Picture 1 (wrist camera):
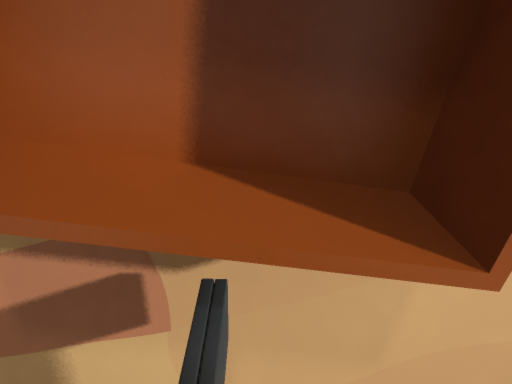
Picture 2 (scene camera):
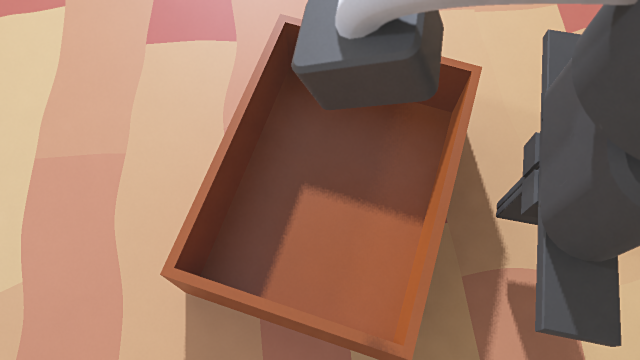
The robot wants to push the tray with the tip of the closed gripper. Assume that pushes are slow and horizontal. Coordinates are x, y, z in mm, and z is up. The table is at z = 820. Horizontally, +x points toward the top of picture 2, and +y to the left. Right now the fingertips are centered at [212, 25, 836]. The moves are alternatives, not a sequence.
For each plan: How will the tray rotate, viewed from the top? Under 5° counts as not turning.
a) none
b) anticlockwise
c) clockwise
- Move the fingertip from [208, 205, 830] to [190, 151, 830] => b
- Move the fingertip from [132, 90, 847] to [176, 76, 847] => b
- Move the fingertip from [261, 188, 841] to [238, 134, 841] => a
